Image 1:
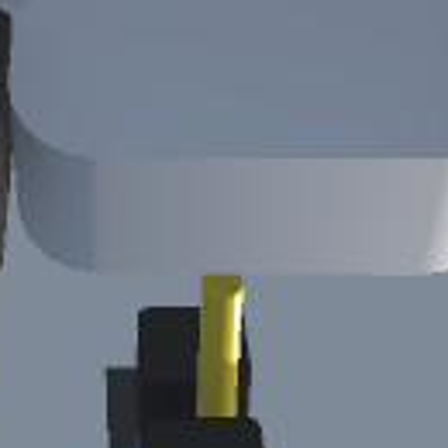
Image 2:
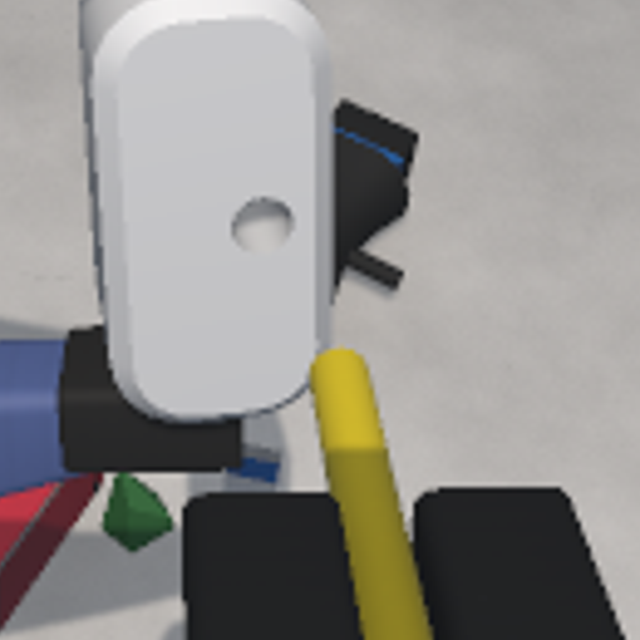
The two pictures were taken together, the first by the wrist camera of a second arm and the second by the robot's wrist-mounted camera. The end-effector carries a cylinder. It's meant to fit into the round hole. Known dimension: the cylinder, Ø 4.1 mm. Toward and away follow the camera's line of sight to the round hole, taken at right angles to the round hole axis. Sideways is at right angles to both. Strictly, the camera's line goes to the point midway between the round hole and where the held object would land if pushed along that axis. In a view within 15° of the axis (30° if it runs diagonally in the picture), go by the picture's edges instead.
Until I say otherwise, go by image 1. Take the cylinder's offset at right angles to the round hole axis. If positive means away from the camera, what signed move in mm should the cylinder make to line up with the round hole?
-1 mm
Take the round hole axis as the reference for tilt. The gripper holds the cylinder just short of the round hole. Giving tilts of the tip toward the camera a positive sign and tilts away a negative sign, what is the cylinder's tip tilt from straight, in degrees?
-6°
